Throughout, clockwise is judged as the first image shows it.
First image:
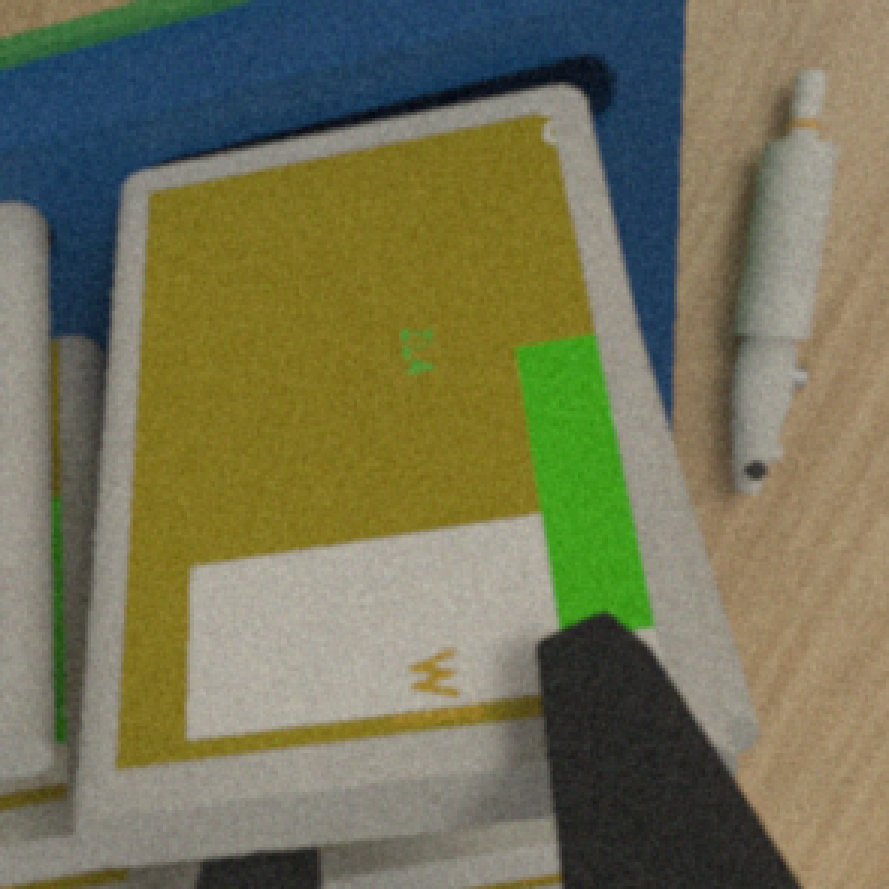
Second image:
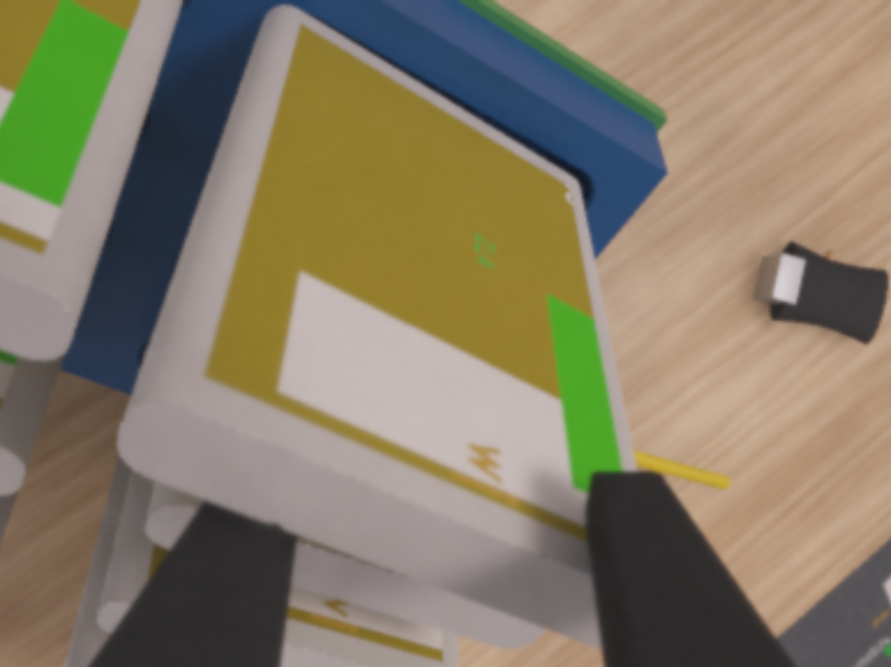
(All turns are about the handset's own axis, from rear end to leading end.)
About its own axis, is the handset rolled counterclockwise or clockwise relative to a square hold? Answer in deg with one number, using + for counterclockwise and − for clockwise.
-31
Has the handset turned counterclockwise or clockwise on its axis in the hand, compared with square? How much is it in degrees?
31 degrees clockwise
